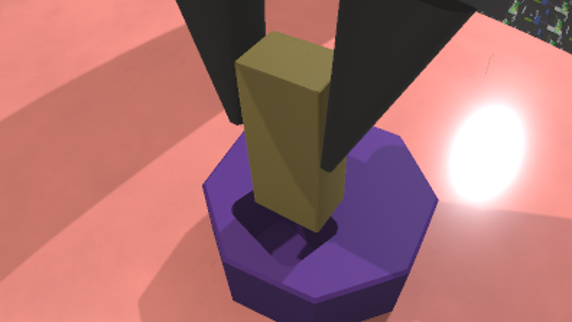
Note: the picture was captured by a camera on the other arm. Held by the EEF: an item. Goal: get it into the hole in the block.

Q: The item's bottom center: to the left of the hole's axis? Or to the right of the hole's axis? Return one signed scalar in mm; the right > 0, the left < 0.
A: 5.5
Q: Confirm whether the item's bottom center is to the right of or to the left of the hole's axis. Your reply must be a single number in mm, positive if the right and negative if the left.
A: 5.5
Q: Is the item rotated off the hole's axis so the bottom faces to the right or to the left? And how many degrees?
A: Right, 2.2 degrees
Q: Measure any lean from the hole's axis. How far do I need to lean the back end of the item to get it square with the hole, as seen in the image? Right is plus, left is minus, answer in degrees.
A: 2.2°
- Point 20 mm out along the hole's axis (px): [283, 183]
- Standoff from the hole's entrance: 4.2 mm
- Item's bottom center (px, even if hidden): [299, 199]
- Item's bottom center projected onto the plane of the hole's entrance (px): [299, 206]
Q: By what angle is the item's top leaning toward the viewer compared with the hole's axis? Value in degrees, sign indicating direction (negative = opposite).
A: -2.4
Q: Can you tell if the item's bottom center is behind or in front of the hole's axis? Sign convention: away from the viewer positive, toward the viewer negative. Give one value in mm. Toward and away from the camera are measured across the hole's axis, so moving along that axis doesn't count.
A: 5.1
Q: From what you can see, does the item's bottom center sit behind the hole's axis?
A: Yes
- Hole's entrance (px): [283, 218]
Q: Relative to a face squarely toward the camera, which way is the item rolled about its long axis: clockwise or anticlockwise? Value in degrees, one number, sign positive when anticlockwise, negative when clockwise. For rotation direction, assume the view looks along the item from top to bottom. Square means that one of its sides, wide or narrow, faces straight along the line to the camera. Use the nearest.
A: -34.4
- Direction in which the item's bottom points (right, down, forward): [0.05, 0.60, 0.80]
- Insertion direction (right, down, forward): [0.01, 0.57, 0.82]
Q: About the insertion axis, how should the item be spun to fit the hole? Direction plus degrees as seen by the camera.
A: CW 16.3°
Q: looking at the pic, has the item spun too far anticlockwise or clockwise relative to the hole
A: anticlockwise
